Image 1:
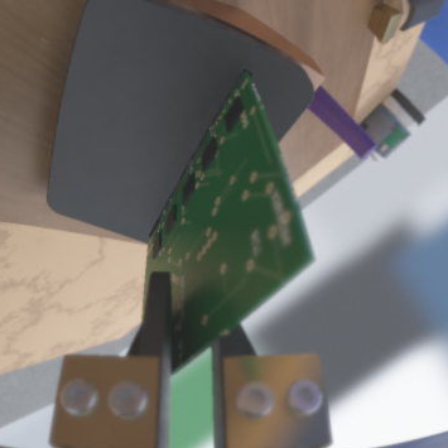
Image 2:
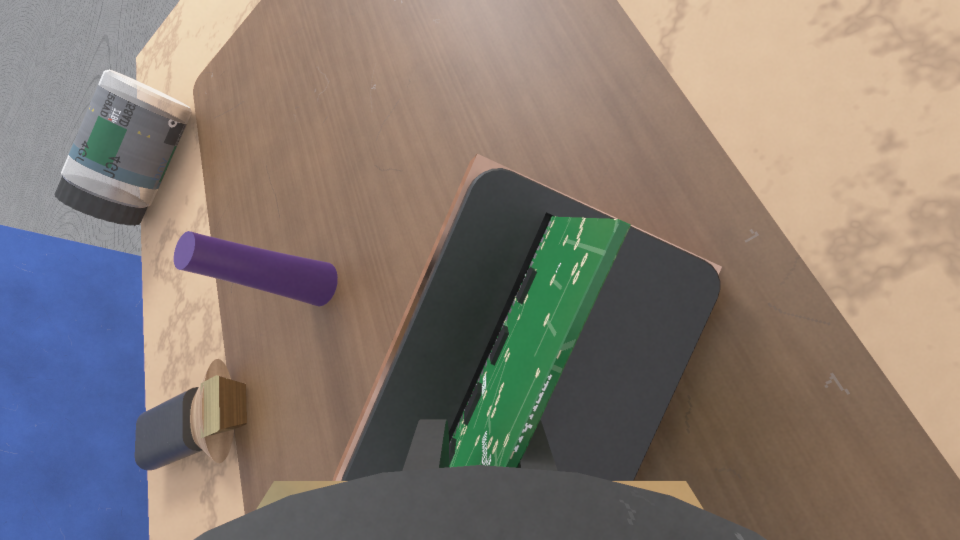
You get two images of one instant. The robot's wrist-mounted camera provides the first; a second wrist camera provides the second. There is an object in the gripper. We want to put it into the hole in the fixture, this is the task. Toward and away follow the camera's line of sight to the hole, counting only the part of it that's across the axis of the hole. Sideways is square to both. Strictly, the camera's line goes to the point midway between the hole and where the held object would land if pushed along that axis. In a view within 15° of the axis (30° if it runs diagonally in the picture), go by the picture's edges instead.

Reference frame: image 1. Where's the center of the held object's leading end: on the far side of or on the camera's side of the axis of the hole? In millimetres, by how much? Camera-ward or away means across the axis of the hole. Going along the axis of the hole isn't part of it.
0.2 mm to the camera's side
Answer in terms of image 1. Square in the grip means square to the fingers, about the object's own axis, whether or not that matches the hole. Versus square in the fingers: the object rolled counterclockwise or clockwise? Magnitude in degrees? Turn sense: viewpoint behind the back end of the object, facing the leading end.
23.8 degrees clockwise
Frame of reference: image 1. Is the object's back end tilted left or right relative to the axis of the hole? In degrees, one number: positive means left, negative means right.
-6.5
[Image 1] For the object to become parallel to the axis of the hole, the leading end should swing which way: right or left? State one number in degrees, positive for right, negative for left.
6.5
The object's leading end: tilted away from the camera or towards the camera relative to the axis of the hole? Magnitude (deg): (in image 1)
1.1 degrees away
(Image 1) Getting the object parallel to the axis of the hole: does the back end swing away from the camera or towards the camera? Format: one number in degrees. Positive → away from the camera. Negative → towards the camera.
1.1
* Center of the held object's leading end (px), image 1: x=187, y=172
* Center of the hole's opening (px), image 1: x=188, y=169
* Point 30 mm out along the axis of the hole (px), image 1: x=176, y=233
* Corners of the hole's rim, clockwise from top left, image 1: x=242, y=71, x=251, y=75, x=154, y=237, x=148, y=235
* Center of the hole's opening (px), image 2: x=483, y=367
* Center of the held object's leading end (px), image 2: x=485, y=371
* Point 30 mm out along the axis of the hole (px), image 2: x=501, y=410
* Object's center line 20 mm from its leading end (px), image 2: x=485, y=398
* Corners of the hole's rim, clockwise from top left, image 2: x=544, y=215, x=555, y=219, x=423, y=516, x=413, y=512
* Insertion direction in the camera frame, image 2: [-0.11, -0.10, 0.99]
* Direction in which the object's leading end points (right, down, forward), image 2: [0.01, -0.10, 1.00]
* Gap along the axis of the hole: 2.1 mm
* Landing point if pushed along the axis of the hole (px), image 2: x=484, y=368
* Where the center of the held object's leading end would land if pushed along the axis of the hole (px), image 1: x=188, y=169
